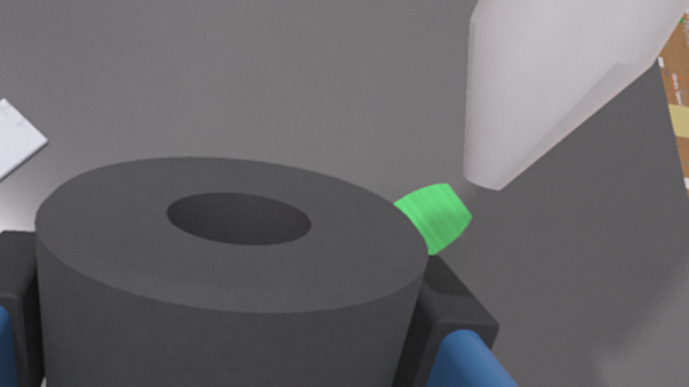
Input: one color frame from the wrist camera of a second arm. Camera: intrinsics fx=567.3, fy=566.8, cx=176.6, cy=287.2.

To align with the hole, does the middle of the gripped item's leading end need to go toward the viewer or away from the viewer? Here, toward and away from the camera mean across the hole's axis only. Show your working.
Leading end at (482, 182), hole at (238, 216)
Gap along the axis ≈ 10.3 mm
Pushed straight in, it lands at (458, 256)
Its miss has a component of 3.2 px toward the viewer
Scale that way ≈ 2.55 px/mm
Offset = 3.2 / 2.55 = 1.3 mm
So: Away
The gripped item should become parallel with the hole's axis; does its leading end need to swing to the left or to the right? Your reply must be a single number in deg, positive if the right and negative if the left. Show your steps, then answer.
Leading end at (482, 182)
10 mm back along its center line: (524, 102)
If it were straight, that would be at (508, 99)
The difference has a component of 16.2 px to the right
At about 9.49 px/mm, that's 16.2 / 9.49 = 1.7 mm
Its tail end leans asin(1.7 / 10) = 10° that way, so its leading end points to the left
So: 10
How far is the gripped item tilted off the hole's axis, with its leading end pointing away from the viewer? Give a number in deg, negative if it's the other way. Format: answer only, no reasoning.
0
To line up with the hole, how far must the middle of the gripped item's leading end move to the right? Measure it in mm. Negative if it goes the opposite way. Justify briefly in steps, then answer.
Leading end at (482, 182), hole at (238, 216)
Gap along the axis ≈ 10.3 mm
Pushed straight in, it lands at (458, 256)
Its miss has a component of 223.3 px to the right
Scale that way ≈ 7.32 px/mm
Offset = 223.3 / 7.32 = 30.5 mm
So: -30.5
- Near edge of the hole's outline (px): (219, 242)
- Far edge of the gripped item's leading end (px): (479, 177)
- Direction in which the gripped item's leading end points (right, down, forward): [-0.21, 0.83, 0.51]
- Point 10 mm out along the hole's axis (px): (245, 149)
